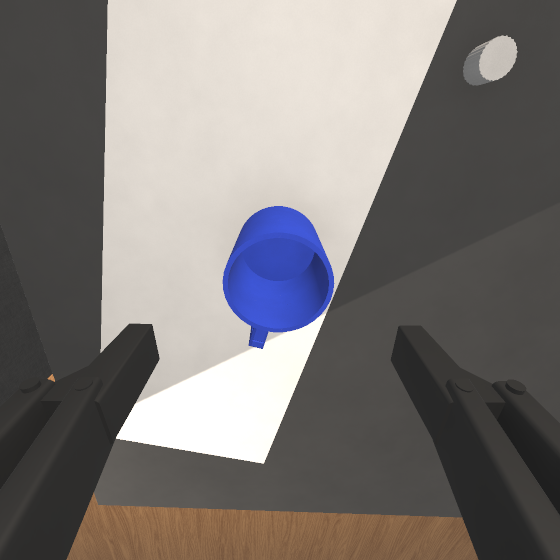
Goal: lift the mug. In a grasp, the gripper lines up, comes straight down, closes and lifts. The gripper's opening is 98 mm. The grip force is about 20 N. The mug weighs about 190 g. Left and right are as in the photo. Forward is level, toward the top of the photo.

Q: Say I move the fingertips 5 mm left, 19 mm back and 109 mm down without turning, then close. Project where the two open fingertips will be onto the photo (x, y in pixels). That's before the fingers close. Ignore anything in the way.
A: (208, 274) and (333, 275)

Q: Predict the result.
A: It's held firmly, and lifts cleanly.

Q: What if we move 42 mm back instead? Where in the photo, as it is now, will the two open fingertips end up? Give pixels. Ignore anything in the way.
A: (172, 414) and (379, 414)

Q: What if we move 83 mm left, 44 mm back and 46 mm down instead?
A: (63, 354) and (222, 355)

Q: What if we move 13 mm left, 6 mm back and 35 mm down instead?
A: (158, 310) and (343, 312)

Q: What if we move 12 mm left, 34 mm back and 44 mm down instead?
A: (174, 341) and (337, 342)
